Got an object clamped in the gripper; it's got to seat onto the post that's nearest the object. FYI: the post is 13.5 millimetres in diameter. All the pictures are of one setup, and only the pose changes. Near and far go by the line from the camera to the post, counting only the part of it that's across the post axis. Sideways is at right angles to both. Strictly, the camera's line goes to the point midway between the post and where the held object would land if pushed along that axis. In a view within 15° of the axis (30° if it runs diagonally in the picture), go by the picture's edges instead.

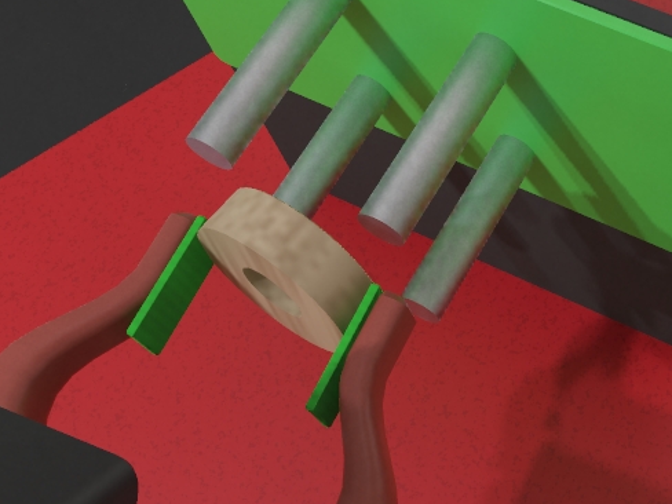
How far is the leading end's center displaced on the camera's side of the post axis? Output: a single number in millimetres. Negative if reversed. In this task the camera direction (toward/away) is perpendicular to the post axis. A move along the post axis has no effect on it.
-5.8
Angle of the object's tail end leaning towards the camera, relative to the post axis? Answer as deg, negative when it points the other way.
1
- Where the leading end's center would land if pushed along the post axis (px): (336, 210)

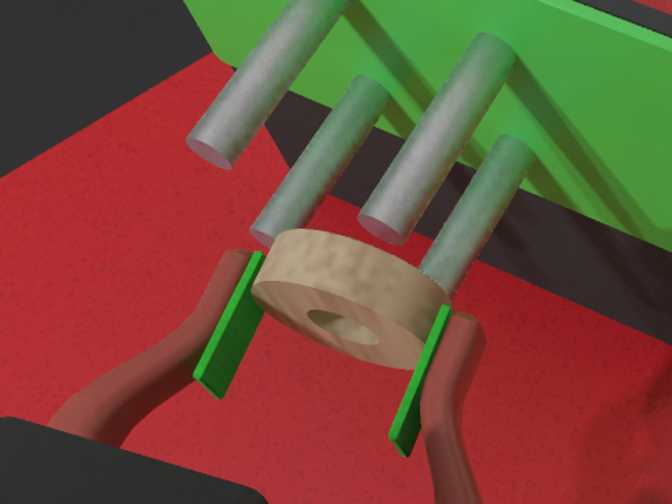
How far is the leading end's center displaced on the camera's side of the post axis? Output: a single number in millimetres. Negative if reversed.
6.4
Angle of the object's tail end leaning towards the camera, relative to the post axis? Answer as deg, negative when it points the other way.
4
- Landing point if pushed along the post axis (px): (395, 230)
